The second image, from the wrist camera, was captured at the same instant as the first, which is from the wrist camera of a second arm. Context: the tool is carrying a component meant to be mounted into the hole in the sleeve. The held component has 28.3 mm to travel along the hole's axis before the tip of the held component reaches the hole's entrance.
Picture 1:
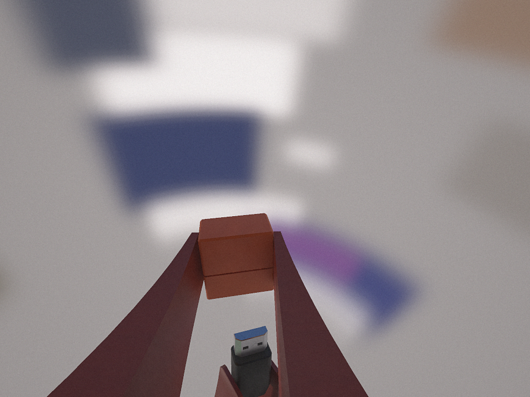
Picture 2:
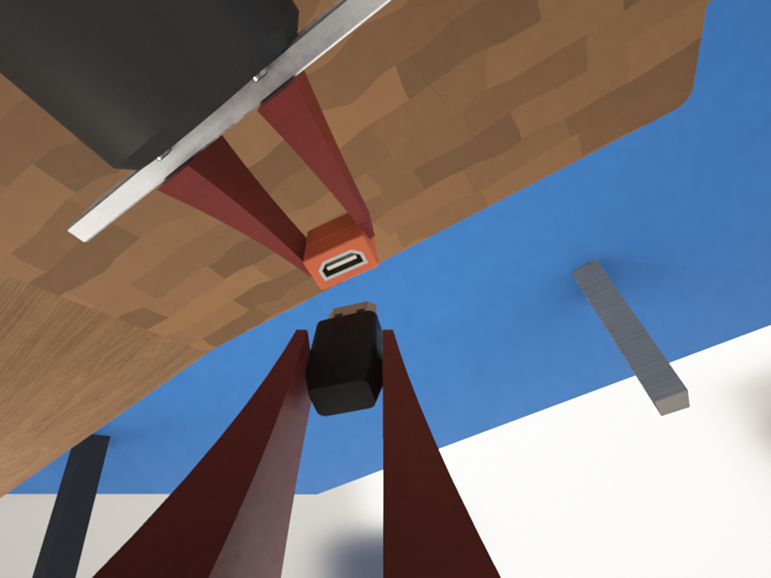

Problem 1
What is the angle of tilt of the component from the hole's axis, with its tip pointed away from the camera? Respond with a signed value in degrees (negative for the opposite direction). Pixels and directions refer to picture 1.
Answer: 6

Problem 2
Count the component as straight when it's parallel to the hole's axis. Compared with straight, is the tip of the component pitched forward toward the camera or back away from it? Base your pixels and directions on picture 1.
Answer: The tip is pitched back away from the camera.

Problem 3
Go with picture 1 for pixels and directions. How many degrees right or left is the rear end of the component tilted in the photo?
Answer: 3° left.

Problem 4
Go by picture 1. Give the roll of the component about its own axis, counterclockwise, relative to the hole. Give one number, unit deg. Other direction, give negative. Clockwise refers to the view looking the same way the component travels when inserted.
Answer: -9

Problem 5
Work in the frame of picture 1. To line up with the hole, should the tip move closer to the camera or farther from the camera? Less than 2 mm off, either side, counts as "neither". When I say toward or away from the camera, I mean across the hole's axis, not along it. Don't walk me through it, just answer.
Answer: neither
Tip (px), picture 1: (251, 333)
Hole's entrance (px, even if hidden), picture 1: (239, 281)
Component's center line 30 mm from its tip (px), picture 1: (250, 385)
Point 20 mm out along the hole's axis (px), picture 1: (242, 320)
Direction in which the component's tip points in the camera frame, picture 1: [0.03, -0.95, -0.32]
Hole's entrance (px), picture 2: (341, 263)
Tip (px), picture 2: (352, 310)
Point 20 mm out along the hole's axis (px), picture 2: (342, 297)
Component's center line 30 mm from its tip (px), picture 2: (343, 389)
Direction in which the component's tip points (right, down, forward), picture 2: [-0.01, -0.51, 0.86]
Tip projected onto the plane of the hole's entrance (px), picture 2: (349, 260)
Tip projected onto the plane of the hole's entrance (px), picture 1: (248, 280)
